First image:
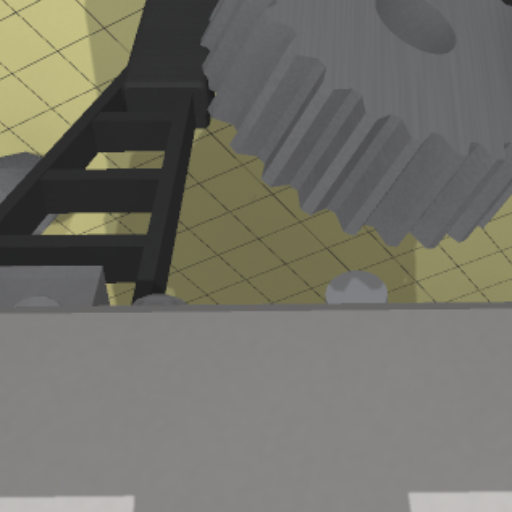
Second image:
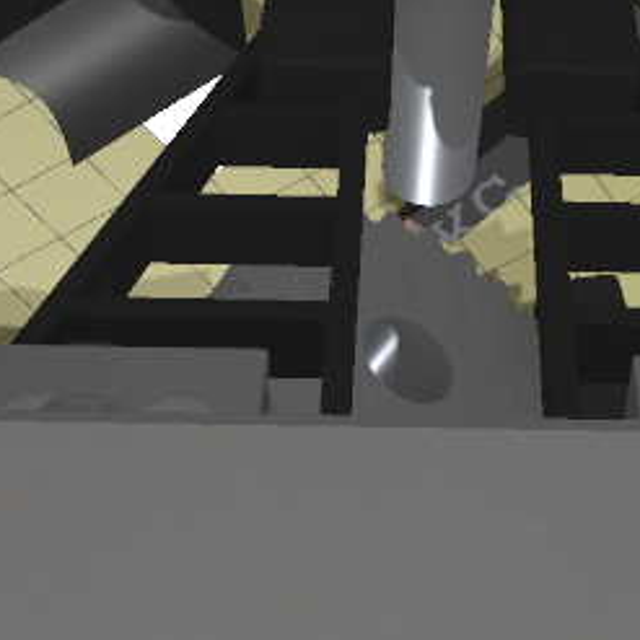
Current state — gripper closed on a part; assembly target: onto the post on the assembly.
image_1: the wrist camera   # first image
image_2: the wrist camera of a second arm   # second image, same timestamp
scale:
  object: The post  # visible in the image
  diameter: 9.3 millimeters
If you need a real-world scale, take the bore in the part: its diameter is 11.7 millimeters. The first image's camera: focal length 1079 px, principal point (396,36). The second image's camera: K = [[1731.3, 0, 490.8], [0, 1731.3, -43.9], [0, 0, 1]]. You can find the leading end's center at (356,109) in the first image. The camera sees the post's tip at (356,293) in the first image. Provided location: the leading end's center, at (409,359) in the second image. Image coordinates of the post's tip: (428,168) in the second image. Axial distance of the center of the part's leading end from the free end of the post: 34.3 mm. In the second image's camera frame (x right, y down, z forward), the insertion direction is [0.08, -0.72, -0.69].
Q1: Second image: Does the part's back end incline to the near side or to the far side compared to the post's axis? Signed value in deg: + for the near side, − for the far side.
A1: 10
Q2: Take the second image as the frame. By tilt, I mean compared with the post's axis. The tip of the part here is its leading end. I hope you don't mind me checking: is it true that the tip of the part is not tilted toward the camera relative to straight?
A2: Yes
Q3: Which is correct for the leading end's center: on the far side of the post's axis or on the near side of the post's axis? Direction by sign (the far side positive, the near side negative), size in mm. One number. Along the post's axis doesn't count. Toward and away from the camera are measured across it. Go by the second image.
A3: 0.2
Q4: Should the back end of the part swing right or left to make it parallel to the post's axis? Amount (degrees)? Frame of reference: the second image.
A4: Right, 26°
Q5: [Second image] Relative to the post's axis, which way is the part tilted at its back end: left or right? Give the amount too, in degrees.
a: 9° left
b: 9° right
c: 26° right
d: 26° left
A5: d
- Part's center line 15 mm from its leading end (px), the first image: (411,28)
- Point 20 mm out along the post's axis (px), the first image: (355,192)
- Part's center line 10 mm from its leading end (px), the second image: (366,410)
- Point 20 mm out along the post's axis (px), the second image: (417,286)
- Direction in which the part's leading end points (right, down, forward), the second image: [0.52, -0.71, -0.48]
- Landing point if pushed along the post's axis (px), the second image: (425,166)
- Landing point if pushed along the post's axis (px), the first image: (357,291)
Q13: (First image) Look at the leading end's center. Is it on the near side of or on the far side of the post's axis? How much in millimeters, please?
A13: Far side, 0.3 mm
